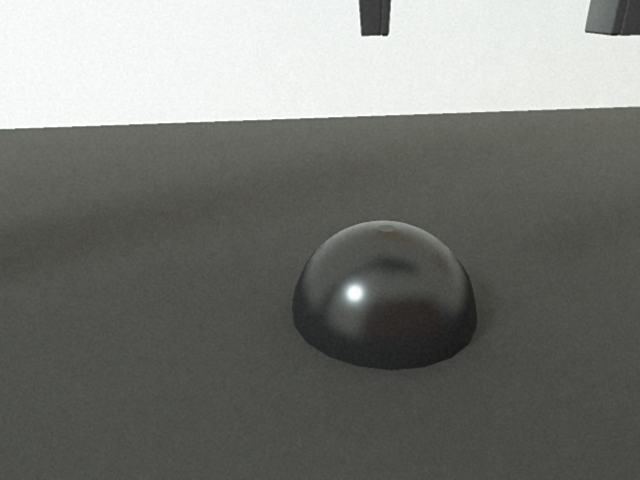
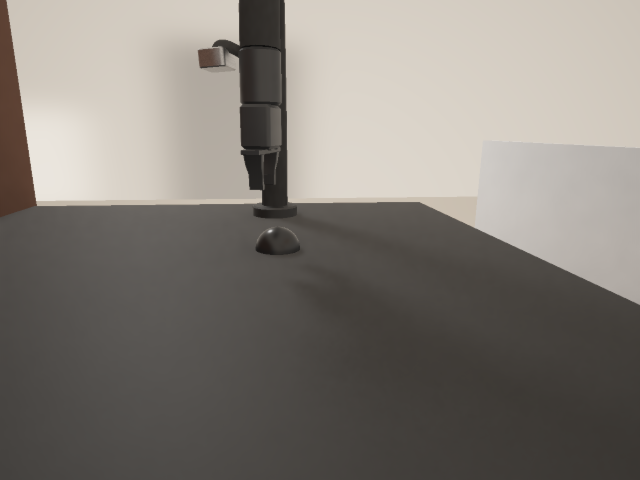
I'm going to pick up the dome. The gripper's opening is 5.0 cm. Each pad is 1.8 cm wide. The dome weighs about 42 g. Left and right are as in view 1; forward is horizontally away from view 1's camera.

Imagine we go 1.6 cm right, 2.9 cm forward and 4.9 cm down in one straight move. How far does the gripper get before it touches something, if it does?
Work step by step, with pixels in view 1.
Path of the gripper's tip: (490, 34) to (490, 184)
Height above the table: 9.2 cm to 4.3 cm
Nothing is in the way.
Answer: All the way
